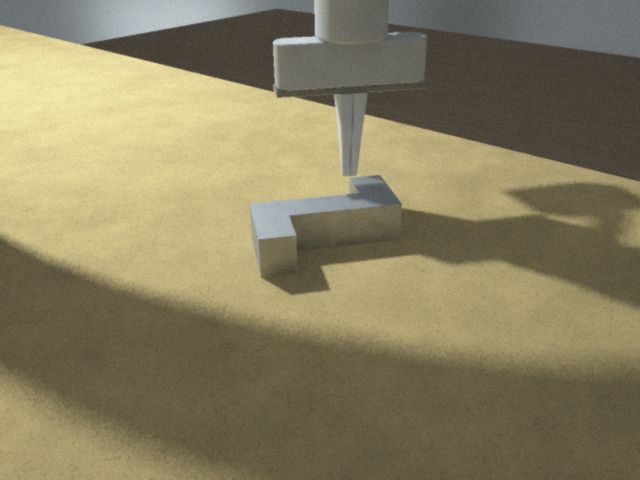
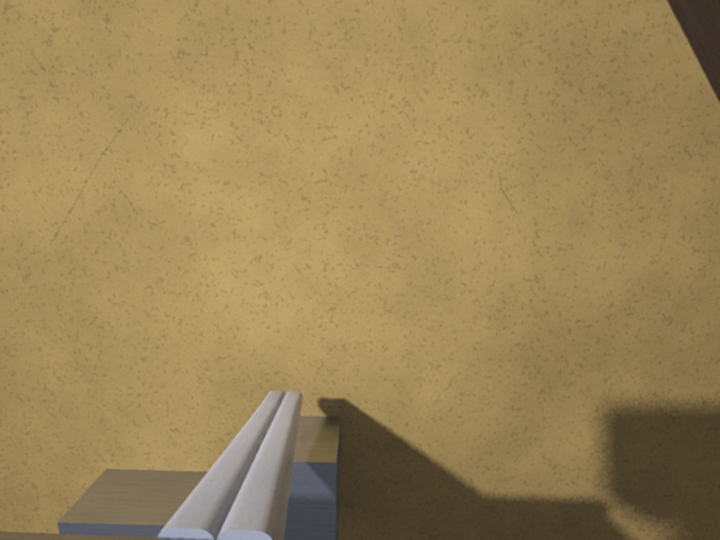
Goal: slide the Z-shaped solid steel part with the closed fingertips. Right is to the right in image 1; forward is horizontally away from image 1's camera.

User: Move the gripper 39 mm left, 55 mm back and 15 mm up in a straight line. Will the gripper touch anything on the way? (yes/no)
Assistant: no
